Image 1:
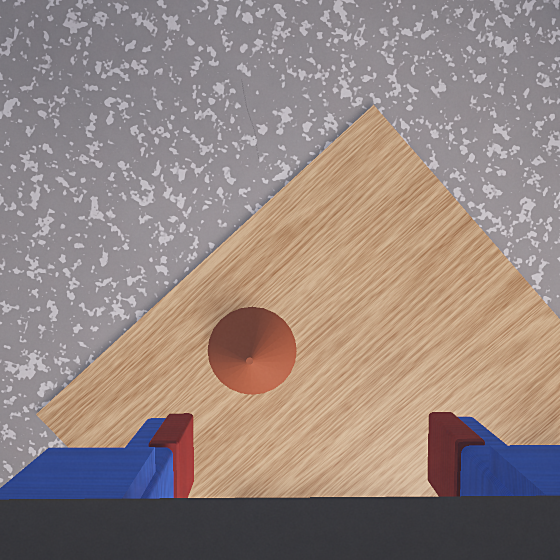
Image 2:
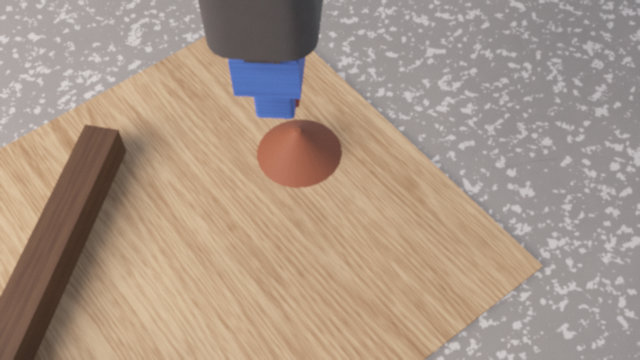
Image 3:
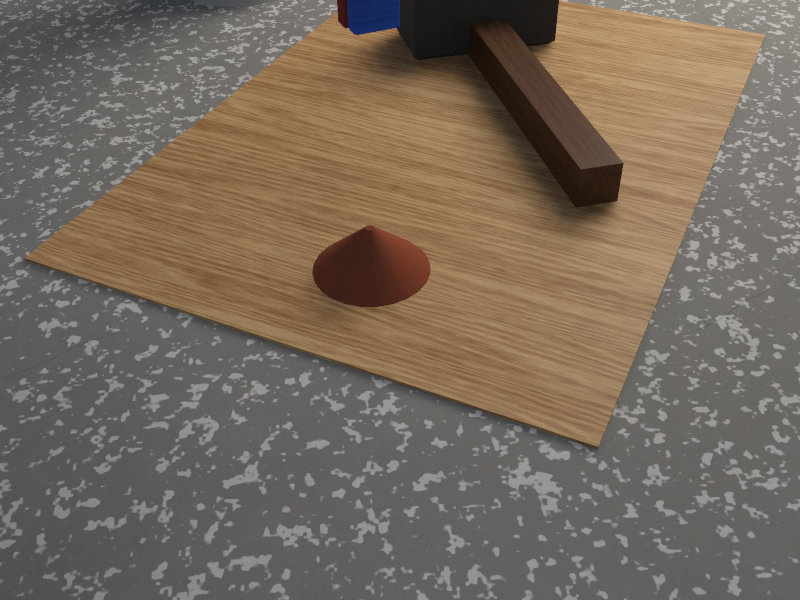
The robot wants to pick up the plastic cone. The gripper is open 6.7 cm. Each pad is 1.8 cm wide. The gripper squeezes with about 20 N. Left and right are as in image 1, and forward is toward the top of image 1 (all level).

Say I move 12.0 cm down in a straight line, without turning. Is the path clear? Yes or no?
No
